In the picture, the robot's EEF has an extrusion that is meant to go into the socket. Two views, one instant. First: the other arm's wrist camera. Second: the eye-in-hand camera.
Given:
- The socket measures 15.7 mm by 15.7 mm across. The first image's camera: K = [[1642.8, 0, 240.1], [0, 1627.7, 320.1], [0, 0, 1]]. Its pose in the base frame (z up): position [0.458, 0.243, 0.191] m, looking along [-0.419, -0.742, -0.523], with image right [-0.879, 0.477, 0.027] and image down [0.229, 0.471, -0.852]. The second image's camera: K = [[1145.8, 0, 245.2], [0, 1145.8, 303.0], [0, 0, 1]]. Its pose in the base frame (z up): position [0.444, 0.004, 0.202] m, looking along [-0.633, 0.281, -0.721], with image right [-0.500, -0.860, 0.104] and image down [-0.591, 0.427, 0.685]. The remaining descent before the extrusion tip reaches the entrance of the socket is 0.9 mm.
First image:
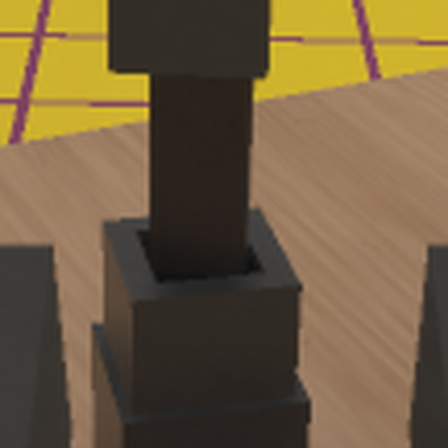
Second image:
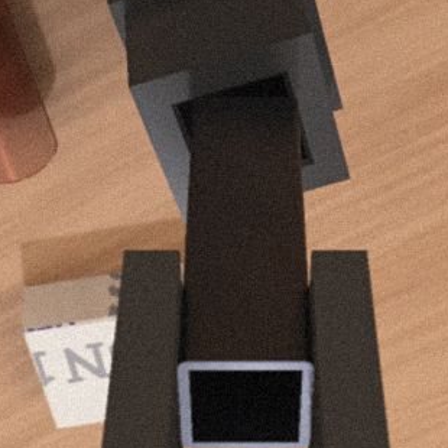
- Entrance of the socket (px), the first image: (199, 251)
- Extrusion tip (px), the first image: (200, 246)
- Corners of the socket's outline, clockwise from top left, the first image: (141, 232), (235, 224), (259, 270), (160, 280)
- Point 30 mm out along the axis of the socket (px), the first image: (201, 77)
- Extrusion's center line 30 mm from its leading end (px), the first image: (203, 81)
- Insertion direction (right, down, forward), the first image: [-0.03, 0.85, 0.52]
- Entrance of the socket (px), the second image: (244, 135)
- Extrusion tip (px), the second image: (245, 140)
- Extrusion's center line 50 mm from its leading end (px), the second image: (245, 396)
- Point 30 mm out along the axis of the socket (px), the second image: (268, 271)
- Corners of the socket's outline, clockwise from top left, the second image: (177, 107), (283, 76), (308, 161), (208, 189)
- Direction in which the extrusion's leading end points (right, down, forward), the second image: [0.00, -0.69, 0.72]
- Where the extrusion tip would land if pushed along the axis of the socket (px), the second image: (245, 136)
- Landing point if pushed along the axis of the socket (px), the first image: (200, 251)
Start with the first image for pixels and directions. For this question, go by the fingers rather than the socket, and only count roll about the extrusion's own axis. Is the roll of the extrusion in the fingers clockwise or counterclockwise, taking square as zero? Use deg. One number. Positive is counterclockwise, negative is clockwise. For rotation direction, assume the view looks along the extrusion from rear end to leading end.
0
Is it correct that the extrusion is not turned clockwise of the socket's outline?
No
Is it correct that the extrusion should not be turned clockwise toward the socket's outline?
Yes
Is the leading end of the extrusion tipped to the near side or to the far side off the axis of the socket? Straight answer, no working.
Far side
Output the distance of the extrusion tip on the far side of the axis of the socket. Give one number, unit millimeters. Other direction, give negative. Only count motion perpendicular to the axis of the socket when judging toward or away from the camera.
0.0
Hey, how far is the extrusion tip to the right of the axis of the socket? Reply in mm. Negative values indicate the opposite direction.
0.2
